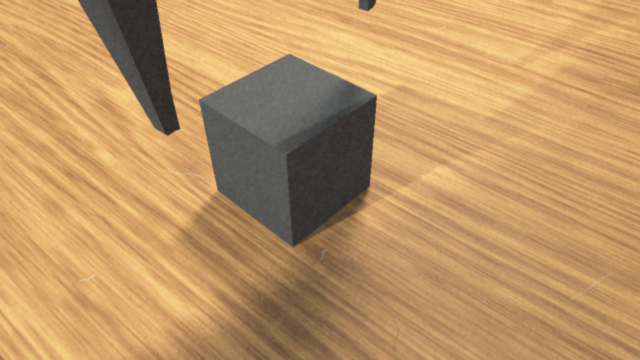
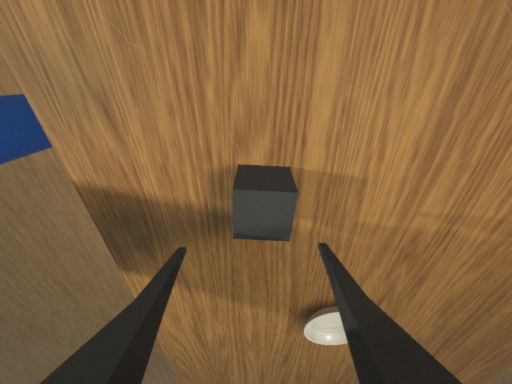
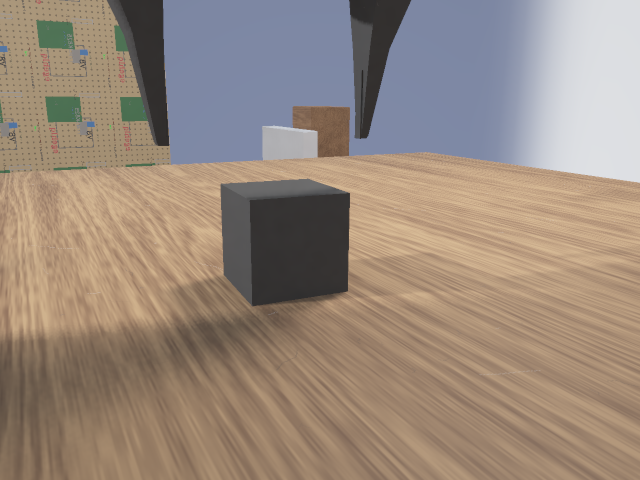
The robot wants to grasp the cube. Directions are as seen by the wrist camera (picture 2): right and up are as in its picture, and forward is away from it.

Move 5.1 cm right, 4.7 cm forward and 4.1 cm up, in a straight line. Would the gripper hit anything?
Yes
